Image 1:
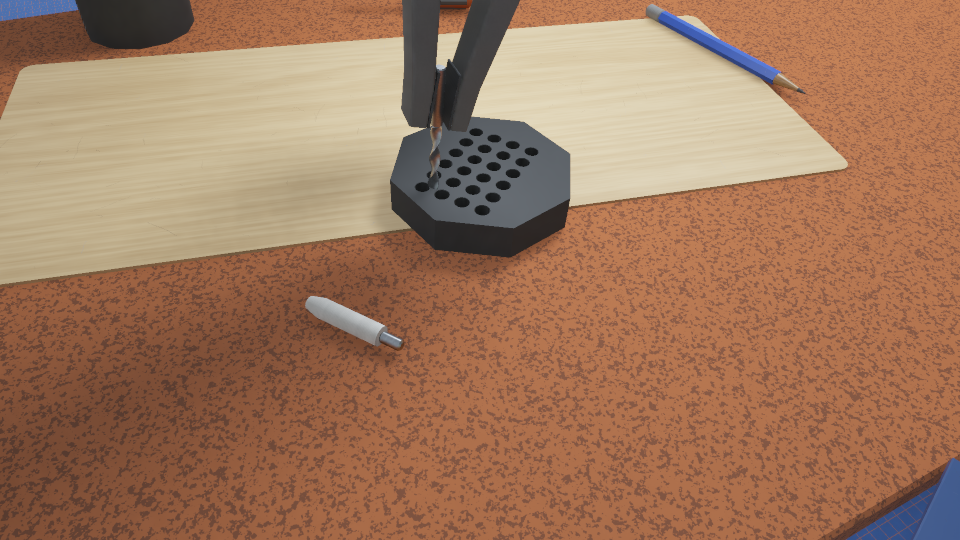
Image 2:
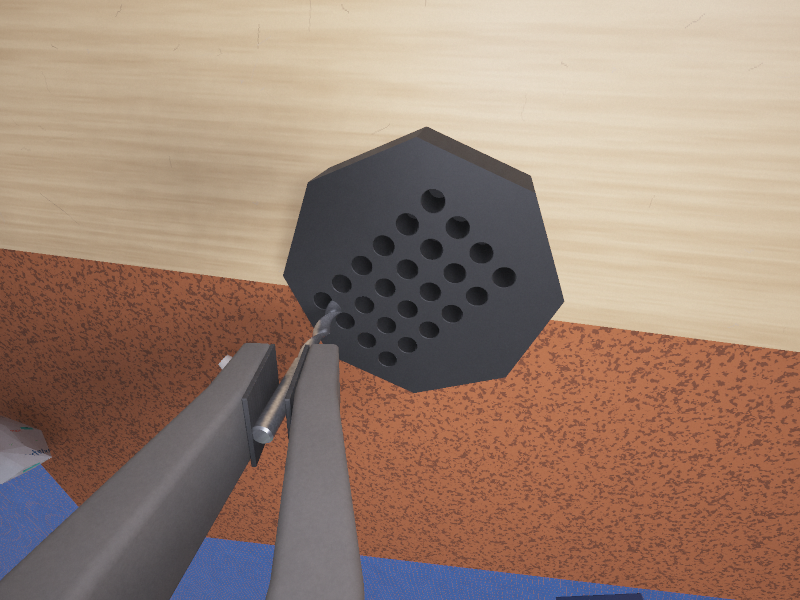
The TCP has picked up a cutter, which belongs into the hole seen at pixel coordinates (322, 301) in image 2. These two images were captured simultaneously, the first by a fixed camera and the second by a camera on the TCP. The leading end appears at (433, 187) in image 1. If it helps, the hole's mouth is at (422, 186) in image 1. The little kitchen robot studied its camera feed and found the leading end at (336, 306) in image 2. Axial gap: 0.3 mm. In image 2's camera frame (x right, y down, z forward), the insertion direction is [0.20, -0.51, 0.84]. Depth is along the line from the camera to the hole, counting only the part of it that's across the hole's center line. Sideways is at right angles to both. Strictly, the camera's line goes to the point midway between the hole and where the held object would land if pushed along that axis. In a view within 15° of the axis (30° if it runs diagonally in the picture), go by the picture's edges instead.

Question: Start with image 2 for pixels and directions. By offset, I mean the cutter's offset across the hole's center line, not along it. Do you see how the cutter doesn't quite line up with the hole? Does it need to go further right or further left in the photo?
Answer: It needs to go further left.

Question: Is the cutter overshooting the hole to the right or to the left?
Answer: right

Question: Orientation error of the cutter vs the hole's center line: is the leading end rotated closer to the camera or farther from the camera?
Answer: farther

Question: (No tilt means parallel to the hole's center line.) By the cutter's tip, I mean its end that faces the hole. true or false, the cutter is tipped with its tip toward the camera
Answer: false

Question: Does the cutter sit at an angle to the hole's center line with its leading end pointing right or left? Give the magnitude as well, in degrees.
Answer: 1° left
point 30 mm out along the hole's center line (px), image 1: (421, 138)
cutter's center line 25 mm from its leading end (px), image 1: (435, 145)
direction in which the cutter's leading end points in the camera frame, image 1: [-0.09, 0.74, 0.67]
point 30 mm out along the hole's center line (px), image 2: (289, 347)
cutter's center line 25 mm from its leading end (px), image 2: (315, 342)
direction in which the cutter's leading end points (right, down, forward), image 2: [0.14, -0.47, 0.87]
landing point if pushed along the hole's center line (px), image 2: (336, 305)
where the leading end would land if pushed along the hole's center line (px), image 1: (433, 187)

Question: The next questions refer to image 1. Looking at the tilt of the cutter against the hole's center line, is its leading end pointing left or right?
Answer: left

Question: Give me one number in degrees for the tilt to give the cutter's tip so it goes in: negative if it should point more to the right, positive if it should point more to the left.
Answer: -3°
